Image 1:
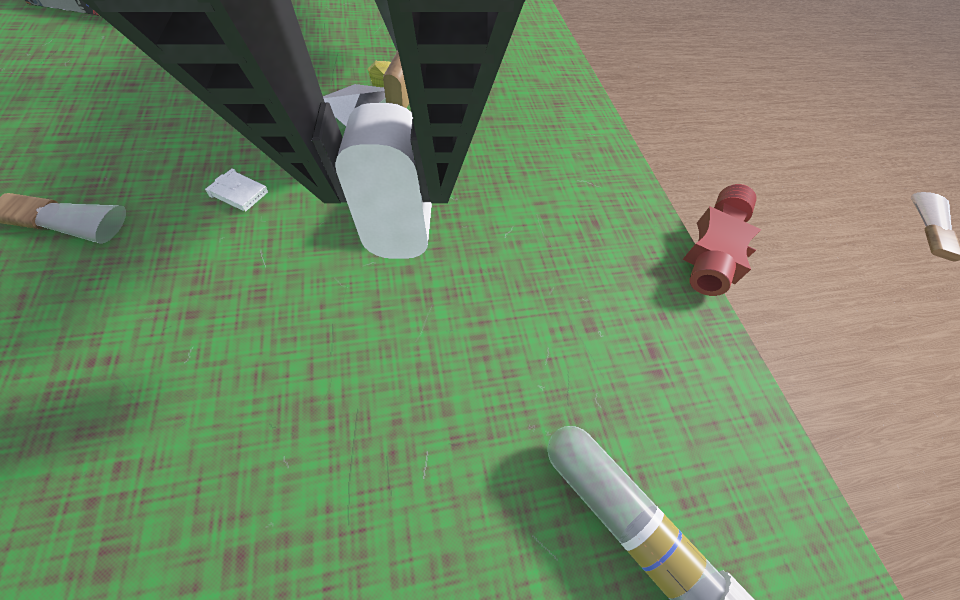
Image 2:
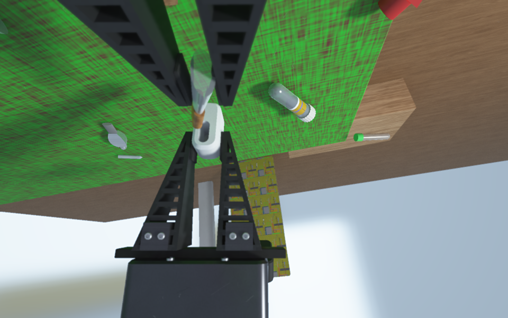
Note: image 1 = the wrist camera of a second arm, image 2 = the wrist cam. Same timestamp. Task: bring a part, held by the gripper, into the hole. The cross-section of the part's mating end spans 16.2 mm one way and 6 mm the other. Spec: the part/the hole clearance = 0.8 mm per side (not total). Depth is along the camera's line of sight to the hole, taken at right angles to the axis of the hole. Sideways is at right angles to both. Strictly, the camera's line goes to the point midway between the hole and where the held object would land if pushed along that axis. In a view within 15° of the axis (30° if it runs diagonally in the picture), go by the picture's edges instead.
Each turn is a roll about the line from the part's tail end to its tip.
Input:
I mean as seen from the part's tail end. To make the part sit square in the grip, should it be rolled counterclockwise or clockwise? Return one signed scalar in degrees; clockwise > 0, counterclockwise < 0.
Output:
7

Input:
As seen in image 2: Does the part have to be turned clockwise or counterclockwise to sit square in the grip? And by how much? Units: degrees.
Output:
clockwise, 7°

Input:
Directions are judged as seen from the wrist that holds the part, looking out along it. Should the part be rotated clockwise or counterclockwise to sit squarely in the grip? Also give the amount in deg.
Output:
clockwise, 7°
